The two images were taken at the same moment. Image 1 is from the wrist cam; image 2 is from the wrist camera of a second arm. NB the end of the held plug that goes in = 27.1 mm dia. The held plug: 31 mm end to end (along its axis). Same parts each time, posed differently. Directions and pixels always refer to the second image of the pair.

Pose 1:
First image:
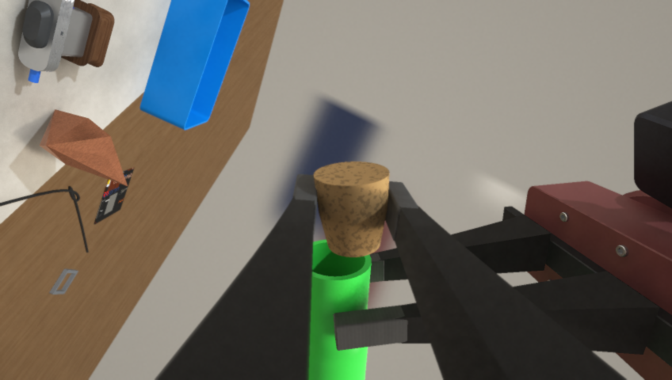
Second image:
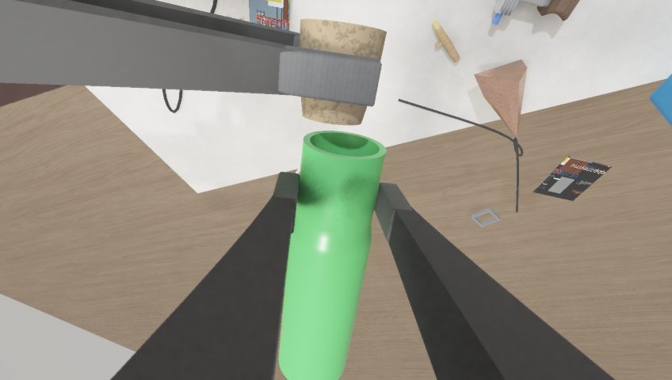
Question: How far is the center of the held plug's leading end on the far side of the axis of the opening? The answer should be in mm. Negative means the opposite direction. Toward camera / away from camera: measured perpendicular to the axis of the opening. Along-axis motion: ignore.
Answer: -8.0
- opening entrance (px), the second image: [344, 143]
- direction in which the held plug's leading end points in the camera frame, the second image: [-0.13, 0.93, 0.35]
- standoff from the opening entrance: 11.1 mm

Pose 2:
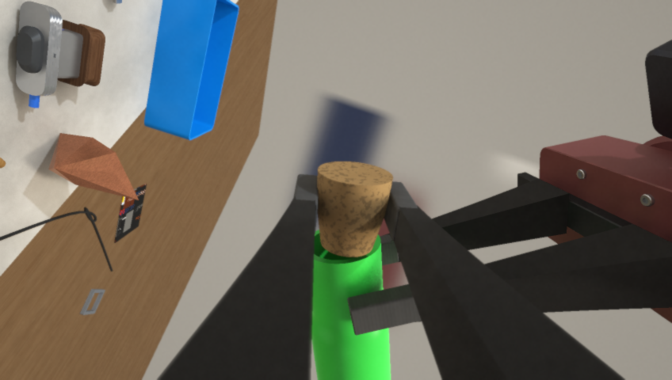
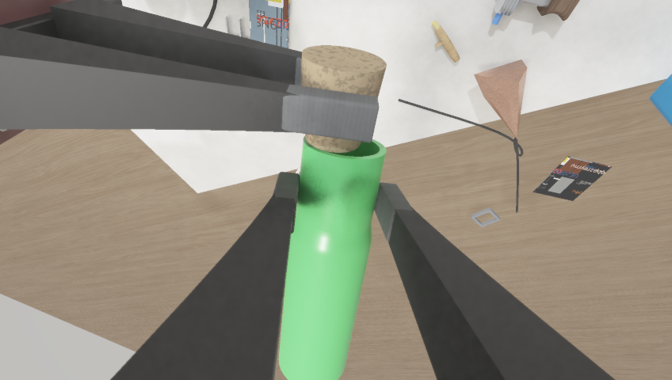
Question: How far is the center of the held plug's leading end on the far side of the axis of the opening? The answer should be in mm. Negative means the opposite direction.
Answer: -2.1
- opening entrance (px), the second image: [344, 143]
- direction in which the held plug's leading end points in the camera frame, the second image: [-0.13, 0.80, 0.59]
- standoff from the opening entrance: 2.1 mm

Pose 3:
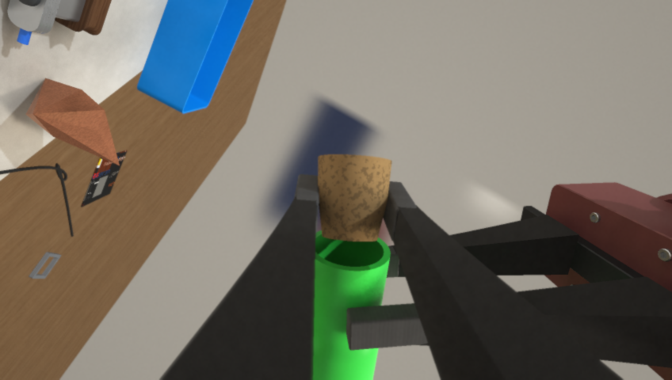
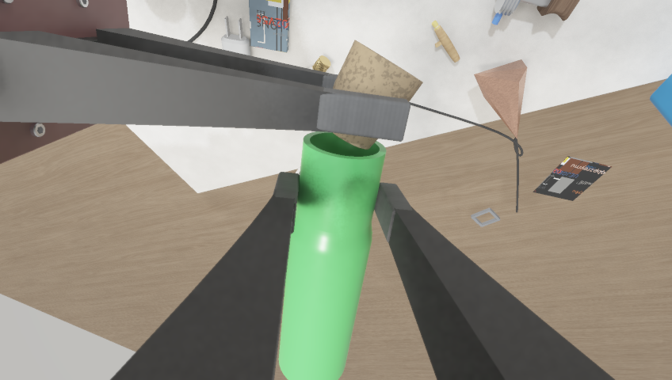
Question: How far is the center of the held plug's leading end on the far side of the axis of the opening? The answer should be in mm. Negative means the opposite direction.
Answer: 0.0
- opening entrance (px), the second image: [344, 143]
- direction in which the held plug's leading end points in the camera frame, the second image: [-0.49, 0.78, 0.38]
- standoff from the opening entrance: 4.1 mm

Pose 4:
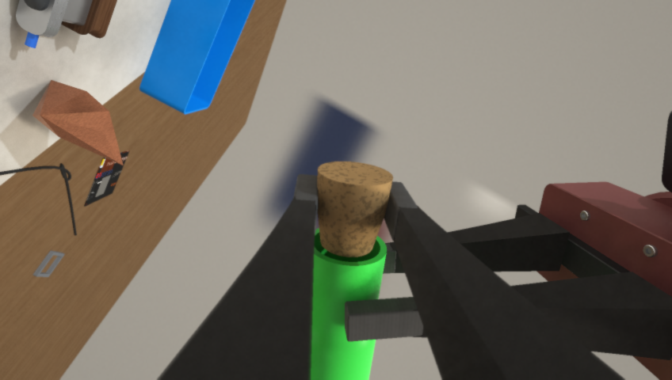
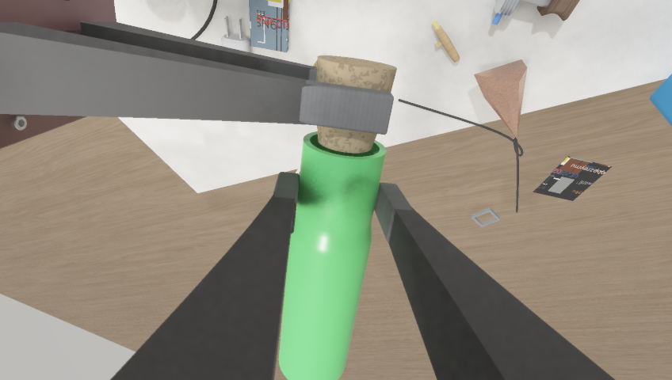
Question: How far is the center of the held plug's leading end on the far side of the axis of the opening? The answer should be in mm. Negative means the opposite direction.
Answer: 0.0
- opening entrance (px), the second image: [344, 143]
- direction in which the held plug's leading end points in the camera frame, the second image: [-0.13, 0.89, 0.43]
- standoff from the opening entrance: 0.2 mm

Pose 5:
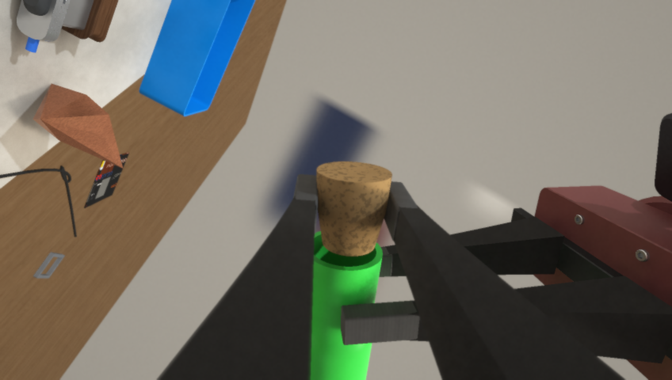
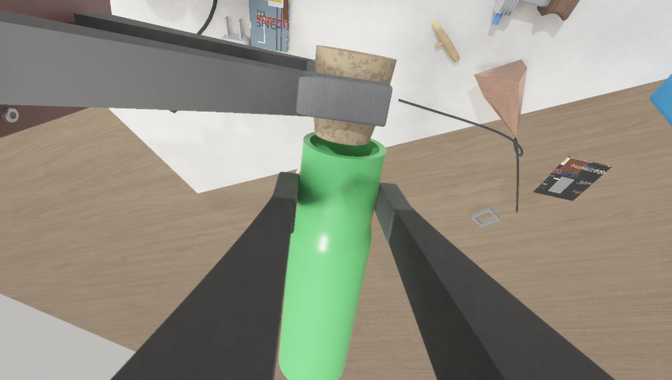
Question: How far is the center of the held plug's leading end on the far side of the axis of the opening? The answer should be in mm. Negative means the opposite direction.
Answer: -1.9
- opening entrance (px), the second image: [344, 143]
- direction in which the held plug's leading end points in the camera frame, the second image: [-0.16, 0.90, 0.40]
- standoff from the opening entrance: 3.4 mm

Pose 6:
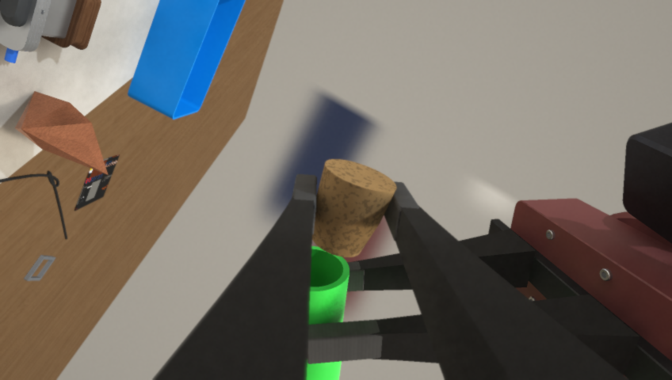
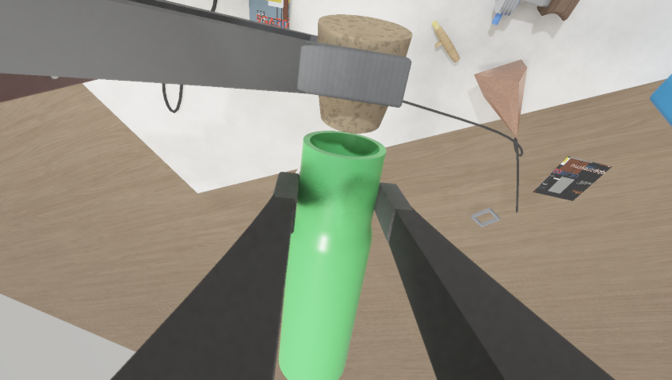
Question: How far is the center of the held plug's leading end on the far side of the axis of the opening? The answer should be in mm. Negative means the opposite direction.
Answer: -9.7
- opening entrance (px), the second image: [344, 143]
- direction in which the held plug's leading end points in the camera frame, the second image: [-0.12, 0.78, 0.61]
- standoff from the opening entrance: 12.6 mm
